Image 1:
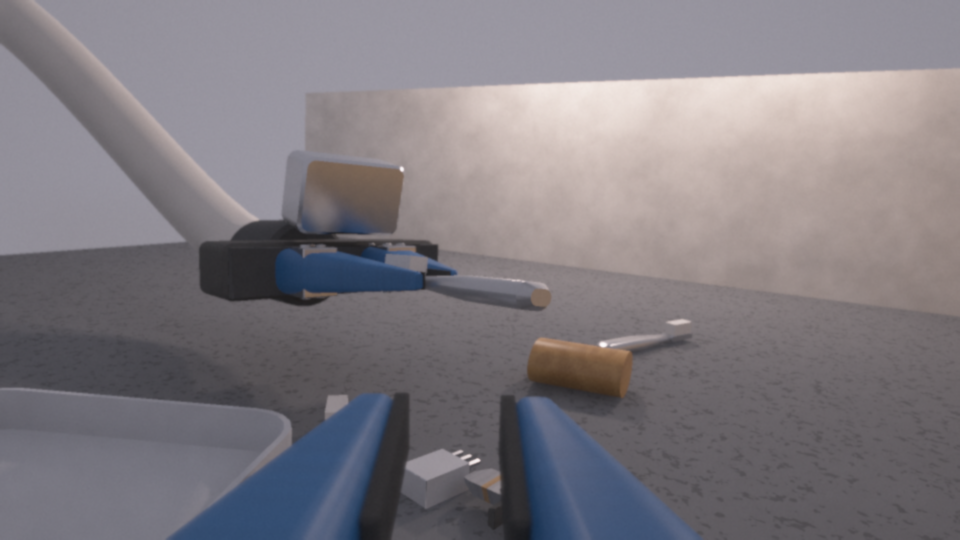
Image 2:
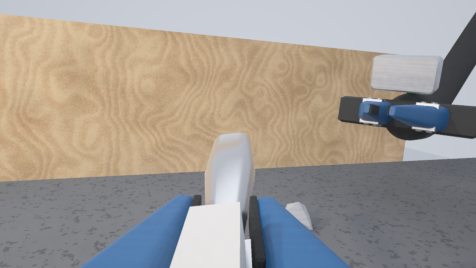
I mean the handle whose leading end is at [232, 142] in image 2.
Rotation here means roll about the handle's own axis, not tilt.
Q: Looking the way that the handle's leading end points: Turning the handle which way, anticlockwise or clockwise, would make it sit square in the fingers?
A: Clockwise

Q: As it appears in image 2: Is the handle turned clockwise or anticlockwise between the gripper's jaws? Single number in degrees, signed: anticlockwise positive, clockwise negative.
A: 8

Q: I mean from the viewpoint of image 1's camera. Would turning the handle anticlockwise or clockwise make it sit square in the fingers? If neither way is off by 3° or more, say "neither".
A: Anticlockwise

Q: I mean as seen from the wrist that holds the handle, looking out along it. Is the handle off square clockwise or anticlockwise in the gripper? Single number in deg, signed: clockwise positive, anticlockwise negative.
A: -8
